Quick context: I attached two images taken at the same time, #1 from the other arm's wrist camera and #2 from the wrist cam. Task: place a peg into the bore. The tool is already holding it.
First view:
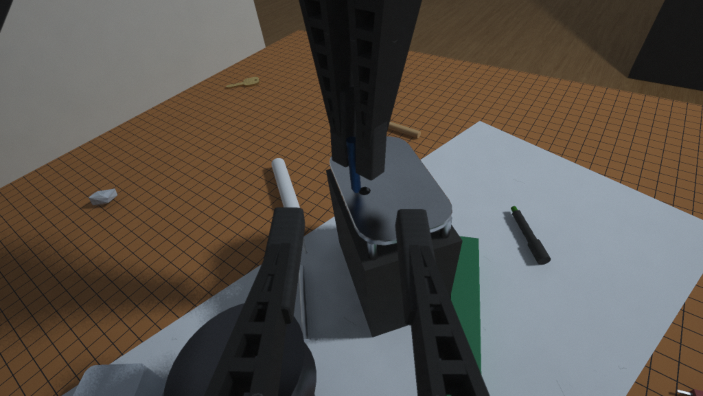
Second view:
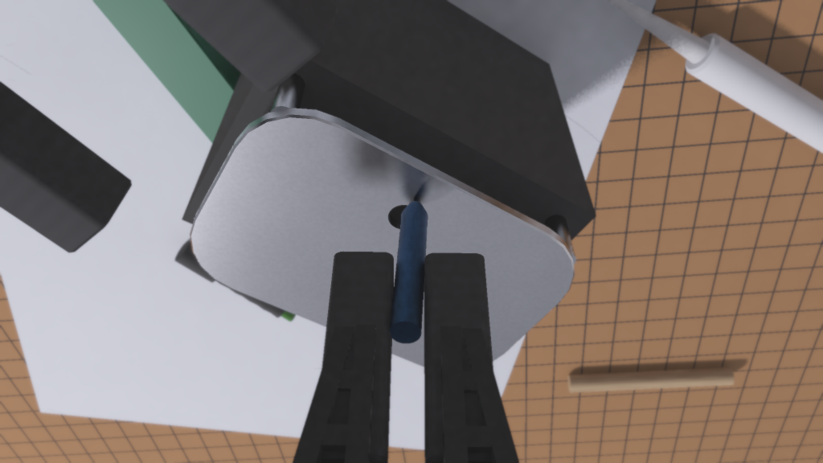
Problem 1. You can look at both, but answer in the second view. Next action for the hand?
Tilt the peg's rear end 3° right, pivoting on its leading end. Shift the peg 2.3 mm left and 3.7 mm away from the camera. Then slide it straight in.
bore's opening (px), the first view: [364, 190]
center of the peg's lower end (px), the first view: [356, 191]
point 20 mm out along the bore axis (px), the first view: [361, 161]
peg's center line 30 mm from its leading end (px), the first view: [352, 146]
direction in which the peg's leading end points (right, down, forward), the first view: [0.07, 0.67, 0.74]
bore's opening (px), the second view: [403, 217]
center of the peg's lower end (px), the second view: [415, 206]
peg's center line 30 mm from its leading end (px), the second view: [406, 315]
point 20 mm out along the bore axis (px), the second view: [402, 287]
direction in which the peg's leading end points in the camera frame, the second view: [0.05, -0.62, 0.78]
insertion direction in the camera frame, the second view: [0.01, -0.64, 0.77]
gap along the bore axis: 1.3 mm
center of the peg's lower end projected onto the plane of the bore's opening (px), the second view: [415, 202]
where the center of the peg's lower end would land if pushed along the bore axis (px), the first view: [356, 193]
